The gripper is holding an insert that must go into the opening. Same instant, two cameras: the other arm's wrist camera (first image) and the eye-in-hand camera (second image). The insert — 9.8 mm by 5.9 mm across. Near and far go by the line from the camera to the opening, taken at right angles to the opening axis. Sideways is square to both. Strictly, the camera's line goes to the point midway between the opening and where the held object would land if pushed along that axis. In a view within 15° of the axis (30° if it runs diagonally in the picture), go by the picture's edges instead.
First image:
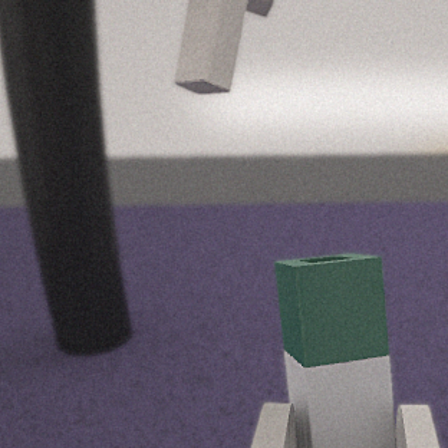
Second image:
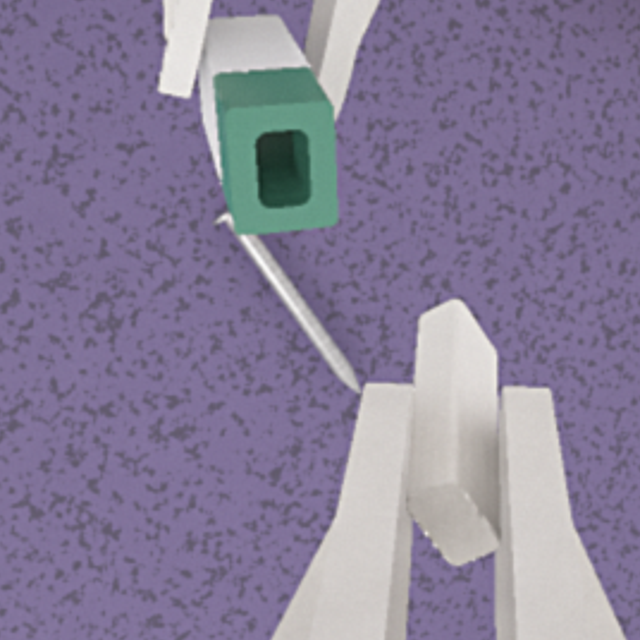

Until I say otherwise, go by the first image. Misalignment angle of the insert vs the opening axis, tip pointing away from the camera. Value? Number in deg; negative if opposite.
-4

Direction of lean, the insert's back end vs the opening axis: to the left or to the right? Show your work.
Tip at (201, 88)
10 mm back along its center line: (212, 27)
If it were straight, that would be at (193, 24)
The difference has a component of 18.2 px to the right
At about 6.1 px/mm, that's 18.2 / 6.1 = 3.0 mm
Its back end leans asin(3.0 / 10) = 17° that way, so its tip points to the left
Answer: Right

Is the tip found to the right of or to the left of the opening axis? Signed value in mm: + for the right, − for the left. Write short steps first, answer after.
Tip at (201, 88), opening at (324, 259)
Gap along the axis ≈ 29.8 mm
Pushed straight in, it lands at (223, 266)
Its miss has a component of 101.0 px to the left
Scale that way ≈ 5.86 px/mm
Offset = 101.0 / 5.86 = 17.2 mm
Answer: -17.2

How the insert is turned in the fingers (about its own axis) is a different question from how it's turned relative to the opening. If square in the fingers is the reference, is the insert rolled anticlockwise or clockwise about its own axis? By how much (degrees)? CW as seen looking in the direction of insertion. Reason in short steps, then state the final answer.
Across its tip, its midline runs from (187, 82) to (215, 94)
Square in the fingers, that would run from (184, 83) to (219, 93)
So it's rolled about 32° anticlockwise
Answer: 32 degrees anticlockwise

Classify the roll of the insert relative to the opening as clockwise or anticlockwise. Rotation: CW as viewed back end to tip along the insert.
Anticlockwise

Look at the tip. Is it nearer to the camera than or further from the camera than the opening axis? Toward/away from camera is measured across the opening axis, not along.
Further

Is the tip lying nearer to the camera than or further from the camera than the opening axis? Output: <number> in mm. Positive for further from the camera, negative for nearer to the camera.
8.3
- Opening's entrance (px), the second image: (283, 169)
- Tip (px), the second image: (458, 336)
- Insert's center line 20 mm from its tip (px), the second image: (455, 441)
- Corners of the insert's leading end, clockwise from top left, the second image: (416, 317), (458, 295), (499, 356), (457, 376)
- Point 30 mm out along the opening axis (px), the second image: (326, 270)
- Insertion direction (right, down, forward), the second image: [-0.29, -0.45, 0.84]
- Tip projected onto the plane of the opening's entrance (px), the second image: (397, 231)

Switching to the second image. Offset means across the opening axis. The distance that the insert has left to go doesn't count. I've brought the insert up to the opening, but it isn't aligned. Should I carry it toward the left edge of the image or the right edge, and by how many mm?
The left edge, 10.0 mm

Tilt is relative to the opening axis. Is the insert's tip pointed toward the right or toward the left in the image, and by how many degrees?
Toward the right, 17°

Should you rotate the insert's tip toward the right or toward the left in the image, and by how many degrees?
Toward the left, 17°
